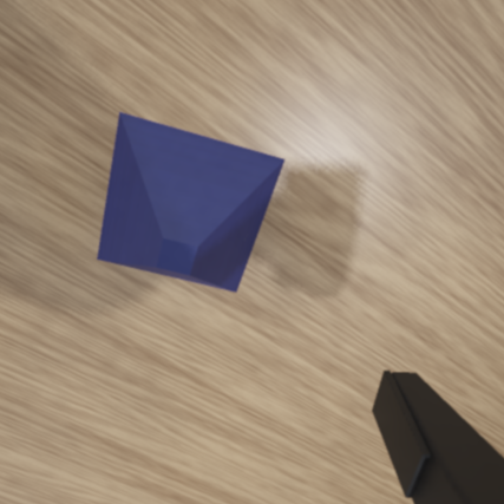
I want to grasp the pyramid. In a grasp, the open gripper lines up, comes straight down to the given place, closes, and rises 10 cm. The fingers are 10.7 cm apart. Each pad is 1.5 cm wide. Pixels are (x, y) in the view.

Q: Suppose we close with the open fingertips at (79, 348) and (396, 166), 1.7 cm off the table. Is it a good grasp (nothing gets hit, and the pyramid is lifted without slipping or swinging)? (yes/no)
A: no
